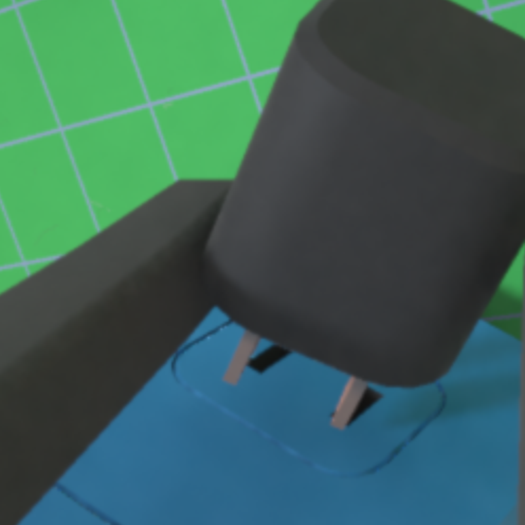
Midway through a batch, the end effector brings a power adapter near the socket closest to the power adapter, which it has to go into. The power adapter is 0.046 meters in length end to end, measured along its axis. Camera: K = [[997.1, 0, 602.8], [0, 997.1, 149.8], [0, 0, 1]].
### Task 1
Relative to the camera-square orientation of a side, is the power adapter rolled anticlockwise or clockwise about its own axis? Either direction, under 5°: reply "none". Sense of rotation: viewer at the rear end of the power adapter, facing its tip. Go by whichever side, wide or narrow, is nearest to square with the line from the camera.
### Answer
none
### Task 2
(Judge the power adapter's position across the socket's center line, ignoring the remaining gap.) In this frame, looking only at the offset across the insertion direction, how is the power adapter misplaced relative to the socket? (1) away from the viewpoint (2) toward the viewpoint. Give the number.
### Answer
2
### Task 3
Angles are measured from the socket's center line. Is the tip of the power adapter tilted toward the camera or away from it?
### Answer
away
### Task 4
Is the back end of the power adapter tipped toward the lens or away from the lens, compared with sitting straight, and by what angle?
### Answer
Toward the lens, 5°
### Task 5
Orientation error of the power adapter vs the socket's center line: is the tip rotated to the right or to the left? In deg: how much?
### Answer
left, 9°
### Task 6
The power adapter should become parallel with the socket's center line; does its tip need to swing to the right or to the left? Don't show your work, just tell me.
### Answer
right
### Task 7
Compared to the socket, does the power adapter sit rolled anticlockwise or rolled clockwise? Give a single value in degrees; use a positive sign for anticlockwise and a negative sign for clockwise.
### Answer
22
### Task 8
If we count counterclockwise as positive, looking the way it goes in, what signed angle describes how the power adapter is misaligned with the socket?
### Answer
22°
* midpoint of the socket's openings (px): (314, 379)
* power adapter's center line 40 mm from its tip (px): (431, 108)
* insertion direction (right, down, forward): [-0.31, 0.87, 0.38]
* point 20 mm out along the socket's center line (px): (350, 240)
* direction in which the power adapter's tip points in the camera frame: [-0.47, 0.78, 0.41]
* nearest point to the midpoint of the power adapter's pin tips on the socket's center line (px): (319, 363)
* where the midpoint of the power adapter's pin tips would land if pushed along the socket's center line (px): (287, 406)
